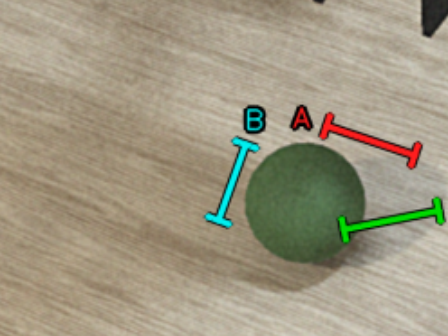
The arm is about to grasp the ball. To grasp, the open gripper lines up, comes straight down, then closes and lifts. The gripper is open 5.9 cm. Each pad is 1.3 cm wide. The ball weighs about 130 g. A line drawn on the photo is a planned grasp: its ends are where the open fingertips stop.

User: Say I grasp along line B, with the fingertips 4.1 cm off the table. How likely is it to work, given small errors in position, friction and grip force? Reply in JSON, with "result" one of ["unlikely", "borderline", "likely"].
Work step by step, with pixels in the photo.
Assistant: Open fingertips: (218, 220) and (245, 144)
Way in: clear.
Between the pads: nothing. They close 0.4 cm to the side of it.
Answer: {"result": "unlikely"}
